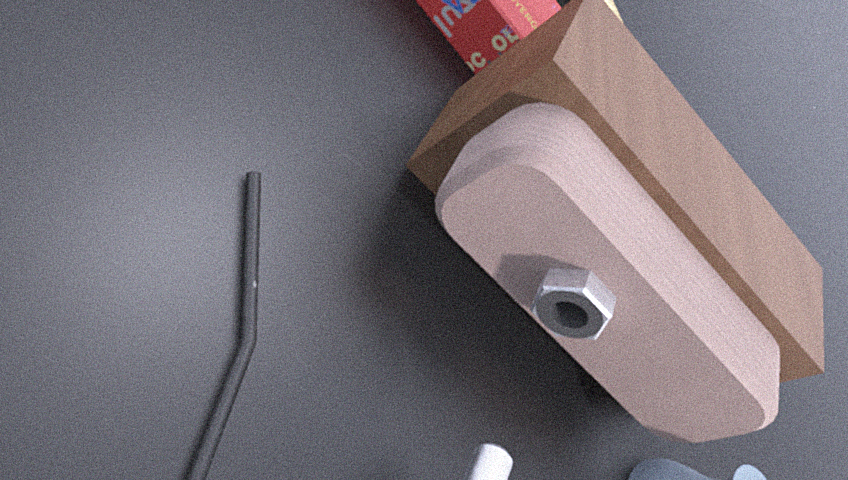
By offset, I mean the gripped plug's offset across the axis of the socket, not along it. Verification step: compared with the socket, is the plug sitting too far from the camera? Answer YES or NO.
YES
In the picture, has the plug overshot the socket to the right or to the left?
It has overshot to the left.
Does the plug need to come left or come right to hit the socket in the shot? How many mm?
Right, 3.8 mm
